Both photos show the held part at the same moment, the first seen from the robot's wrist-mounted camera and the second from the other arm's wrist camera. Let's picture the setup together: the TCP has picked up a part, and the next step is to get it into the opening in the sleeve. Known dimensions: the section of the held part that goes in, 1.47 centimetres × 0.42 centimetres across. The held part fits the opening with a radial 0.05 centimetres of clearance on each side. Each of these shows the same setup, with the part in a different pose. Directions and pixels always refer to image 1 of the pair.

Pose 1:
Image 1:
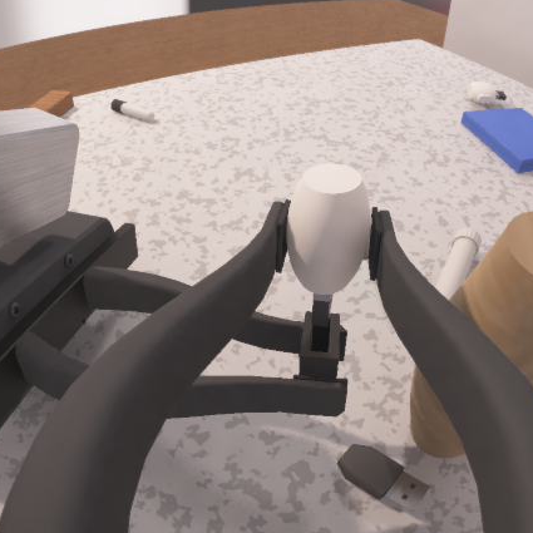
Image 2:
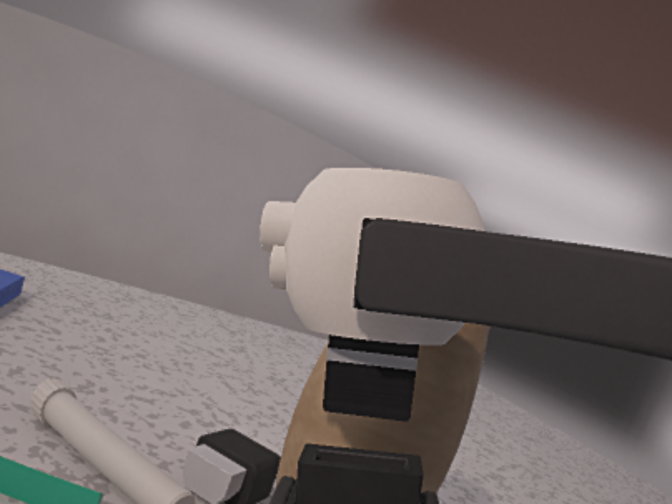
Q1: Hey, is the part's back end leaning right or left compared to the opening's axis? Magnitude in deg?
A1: 0 degrees
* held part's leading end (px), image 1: (322, 311)
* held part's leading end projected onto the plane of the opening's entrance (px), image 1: (320, 333)

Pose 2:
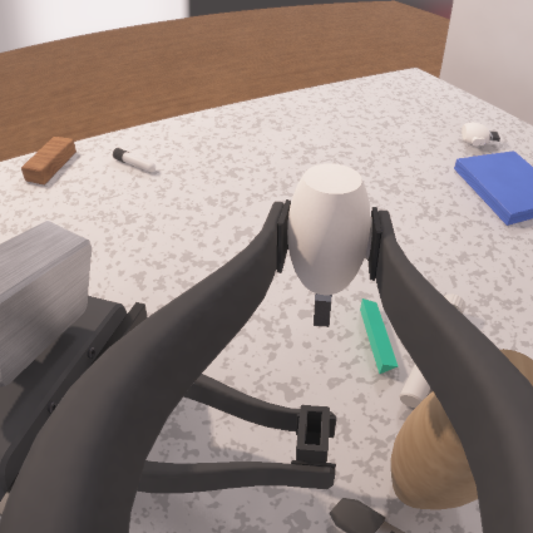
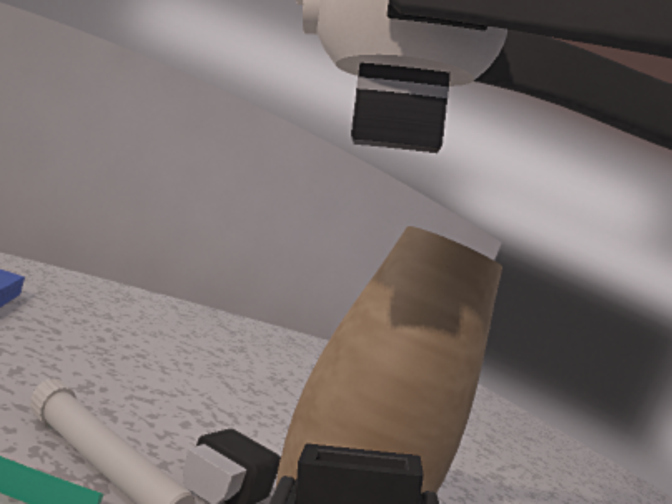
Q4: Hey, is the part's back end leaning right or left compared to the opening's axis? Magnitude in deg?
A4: 0 degrees
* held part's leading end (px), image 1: (322, 311)
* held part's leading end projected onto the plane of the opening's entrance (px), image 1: (313, 427)

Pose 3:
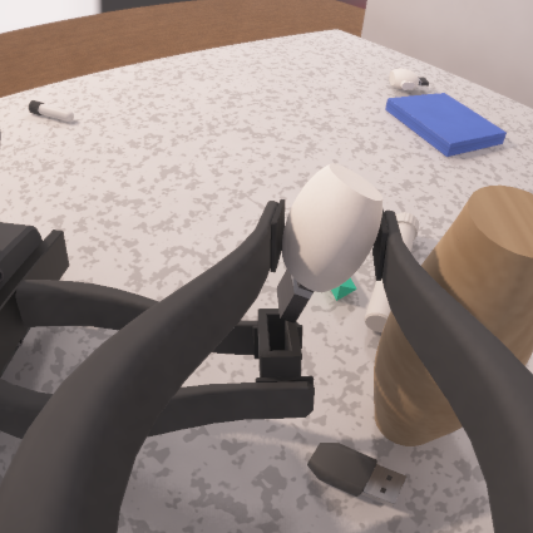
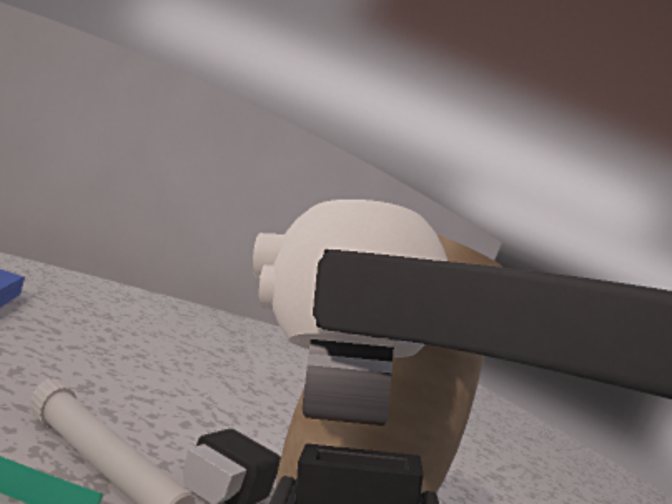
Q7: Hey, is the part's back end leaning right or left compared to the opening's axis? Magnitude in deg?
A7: right, 24 degrees
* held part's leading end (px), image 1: (284, 305)
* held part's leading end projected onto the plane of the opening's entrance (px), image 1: (284, 322)

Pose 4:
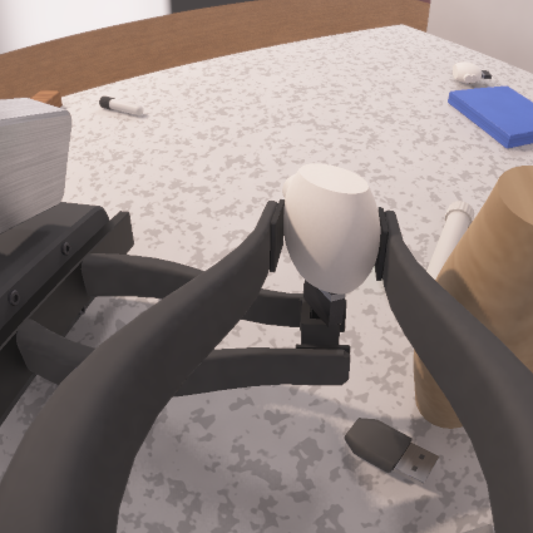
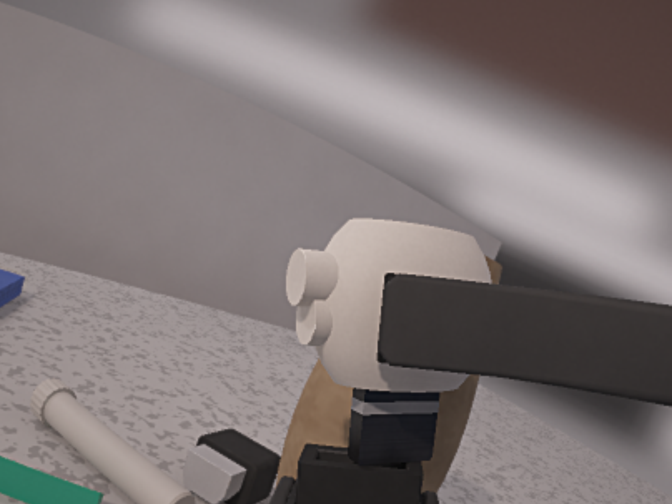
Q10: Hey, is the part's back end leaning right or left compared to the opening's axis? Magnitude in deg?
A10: right, 2 degrees
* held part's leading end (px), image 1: (322, 311)
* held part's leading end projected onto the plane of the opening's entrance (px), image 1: (322, 312)

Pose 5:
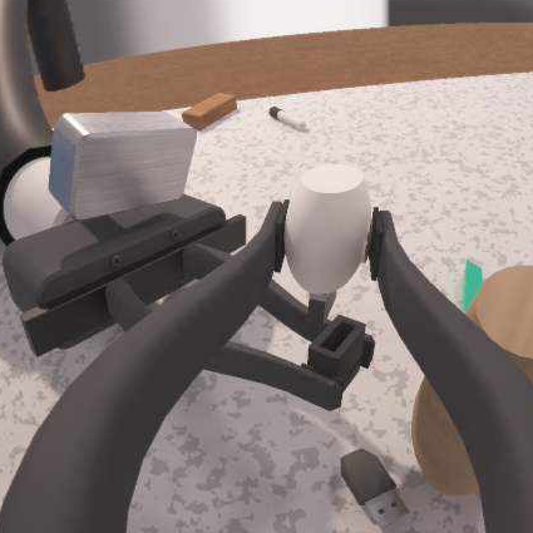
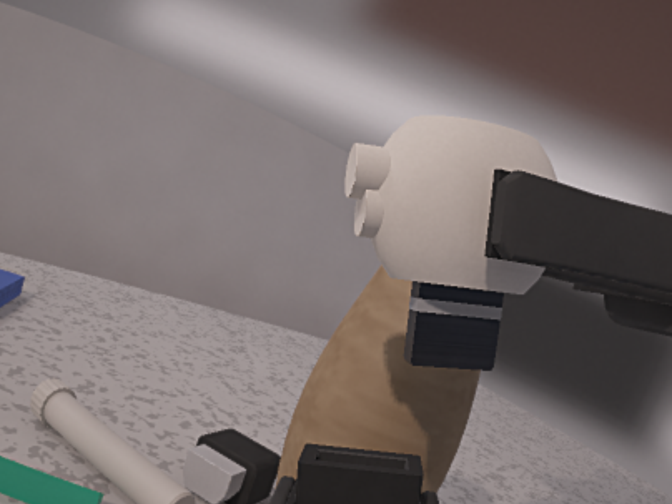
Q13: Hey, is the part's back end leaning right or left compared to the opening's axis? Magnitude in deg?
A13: 0 degrees
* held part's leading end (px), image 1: (322, 311)
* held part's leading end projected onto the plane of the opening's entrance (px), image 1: (319, 357)

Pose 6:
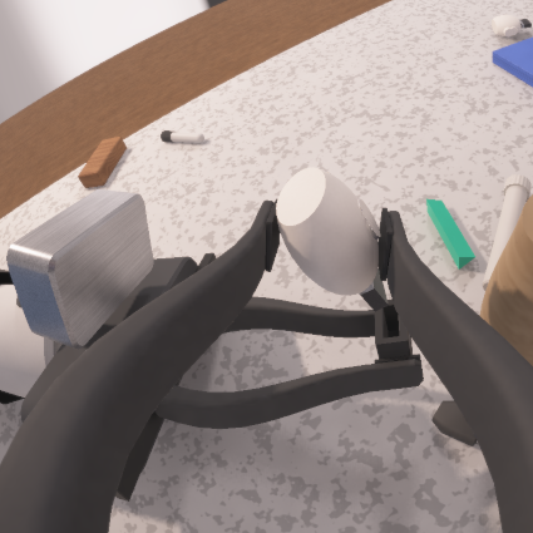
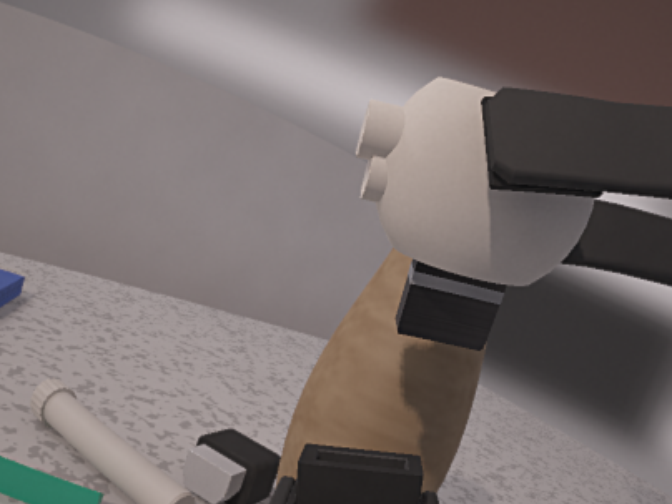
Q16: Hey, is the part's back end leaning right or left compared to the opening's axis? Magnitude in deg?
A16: left, 19 degrees
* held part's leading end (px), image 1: (378, 290)
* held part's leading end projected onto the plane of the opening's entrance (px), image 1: (389, 342)
